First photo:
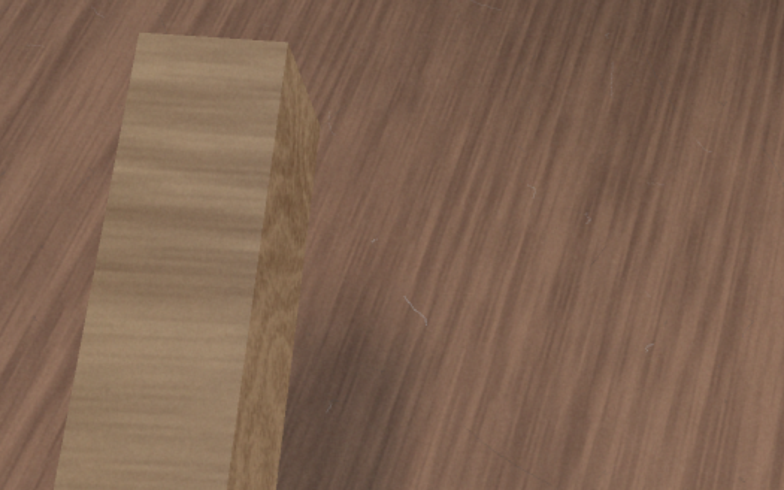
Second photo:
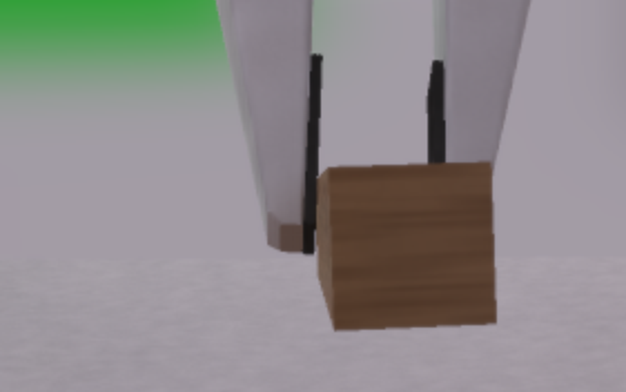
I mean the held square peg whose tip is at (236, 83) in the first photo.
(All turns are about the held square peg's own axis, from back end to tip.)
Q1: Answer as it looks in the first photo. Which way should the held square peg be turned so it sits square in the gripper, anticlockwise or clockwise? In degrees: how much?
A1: anticlockwise, 4.5°
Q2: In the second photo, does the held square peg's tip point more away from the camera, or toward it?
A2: toward
